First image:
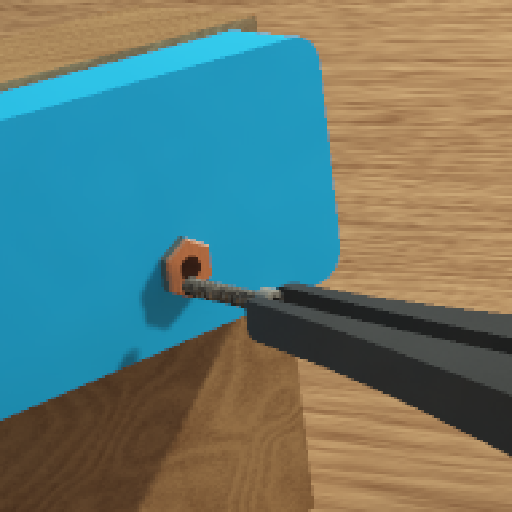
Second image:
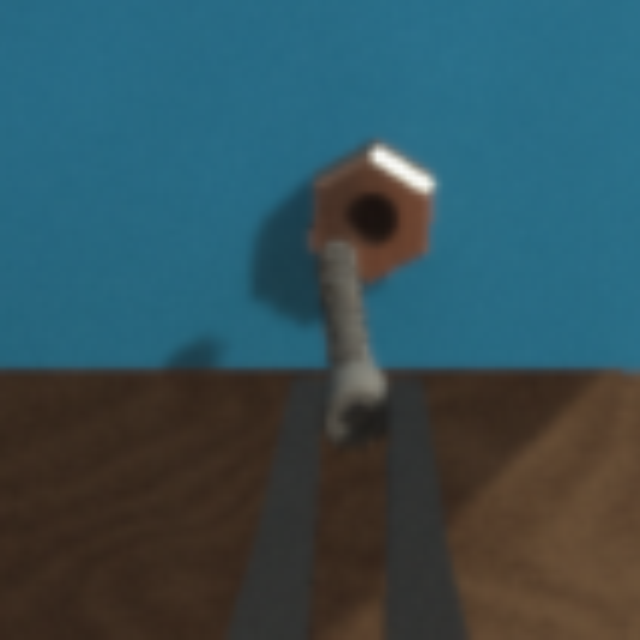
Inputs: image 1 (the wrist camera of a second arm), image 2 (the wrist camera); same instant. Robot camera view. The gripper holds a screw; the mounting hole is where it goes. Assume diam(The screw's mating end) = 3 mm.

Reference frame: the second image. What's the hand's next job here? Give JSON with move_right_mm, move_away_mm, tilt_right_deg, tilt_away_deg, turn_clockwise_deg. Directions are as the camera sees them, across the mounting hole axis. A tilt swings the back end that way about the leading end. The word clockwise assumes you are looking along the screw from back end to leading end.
{"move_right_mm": 2.5, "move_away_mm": -1.8, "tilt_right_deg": -6, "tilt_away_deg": -1, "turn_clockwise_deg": 0}
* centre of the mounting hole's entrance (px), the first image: [190, 268]
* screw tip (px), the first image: [188, 286]
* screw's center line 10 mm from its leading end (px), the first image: [235, 296]
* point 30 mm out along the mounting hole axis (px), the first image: [320, 301]
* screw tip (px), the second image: [336, 260]
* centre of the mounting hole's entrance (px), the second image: [371, 220]
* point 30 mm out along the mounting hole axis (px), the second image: [363, 483]
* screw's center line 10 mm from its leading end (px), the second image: [347, 344]
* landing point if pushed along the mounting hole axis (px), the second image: [337, 244]
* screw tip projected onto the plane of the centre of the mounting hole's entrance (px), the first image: [180, 284]
